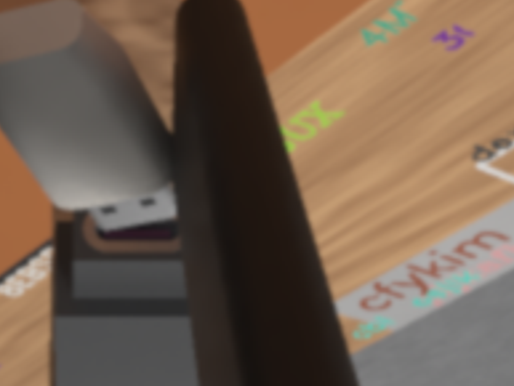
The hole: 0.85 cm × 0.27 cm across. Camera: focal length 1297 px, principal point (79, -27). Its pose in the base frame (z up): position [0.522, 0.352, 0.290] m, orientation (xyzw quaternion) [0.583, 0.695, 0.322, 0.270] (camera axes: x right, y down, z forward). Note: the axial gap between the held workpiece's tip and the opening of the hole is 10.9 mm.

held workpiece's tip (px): (139, 213)
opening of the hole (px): (137, 229)
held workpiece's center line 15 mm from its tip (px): (81, 120)
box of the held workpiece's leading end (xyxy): [97, 195, 183, 230]
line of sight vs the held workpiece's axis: 37°
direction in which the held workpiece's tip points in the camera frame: [0.35, 0.64, 0.68]
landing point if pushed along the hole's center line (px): (135, 269)
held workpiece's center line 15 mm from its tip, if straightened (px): (146, 120)
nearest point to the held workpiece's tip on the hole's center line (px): (141, 170)
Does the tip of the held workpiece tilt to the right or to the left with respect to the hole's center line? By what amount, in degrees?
21° right
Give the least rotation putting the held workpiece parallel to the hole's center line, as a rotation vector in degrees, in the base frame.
[0, 3, -21]
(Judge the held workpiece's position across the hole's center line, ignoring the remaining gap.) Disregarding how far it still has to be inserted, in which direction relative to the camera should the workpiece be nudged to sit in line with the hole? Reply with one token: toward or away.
away
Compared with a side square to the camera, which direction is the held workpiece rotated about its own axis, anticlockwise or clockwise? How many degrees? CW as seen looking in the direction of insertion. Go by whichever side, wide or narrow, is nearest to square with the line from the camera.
26° clockwise
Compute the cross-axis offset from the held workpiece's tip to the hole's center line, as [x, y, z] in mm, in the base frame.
[-0.1, 0.3, -4.5]
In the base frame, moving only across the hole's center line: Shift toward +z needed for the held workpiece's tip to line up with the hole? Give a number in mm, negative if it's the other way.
-4.5
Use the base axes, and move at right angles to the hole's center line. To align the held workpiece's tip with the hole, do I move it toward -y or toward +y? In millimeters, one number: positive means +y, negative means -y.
0.3
